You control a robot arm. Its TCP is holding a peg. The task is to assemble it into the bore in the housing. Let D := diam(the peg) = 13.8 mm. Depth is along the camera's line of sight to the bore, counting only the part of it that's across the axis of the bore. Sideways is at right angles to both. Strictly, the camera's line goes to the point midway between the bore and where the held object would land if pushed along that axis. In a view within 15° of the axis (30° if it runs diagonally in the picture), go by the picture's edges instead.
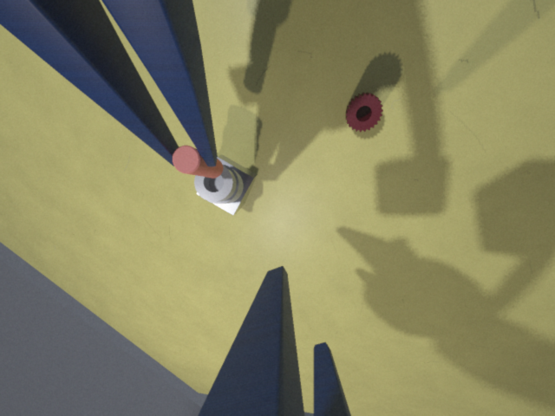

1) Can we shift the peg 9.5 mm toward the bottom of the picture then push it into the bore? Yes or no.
No. Tilt the peg's back end 4° toward the top of the picture, pivoting on its tip. Then make that move, and slide it straight in.
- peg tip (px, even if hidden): (213, 167)
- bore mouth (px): (213, 182)
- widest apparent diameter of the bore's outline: 20 px
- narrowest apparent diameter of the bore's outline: 20 px
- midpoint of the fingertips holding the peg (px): (196, 162)
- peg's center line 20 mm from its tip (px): (201, 164)
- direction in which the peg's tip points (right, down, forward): [0.02, -0.09, 1.00]
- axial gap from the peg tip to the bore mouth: 12.2 mm
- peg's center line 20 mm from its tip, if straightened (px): (202, 162)
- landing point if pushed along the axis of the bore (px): (218, 170)
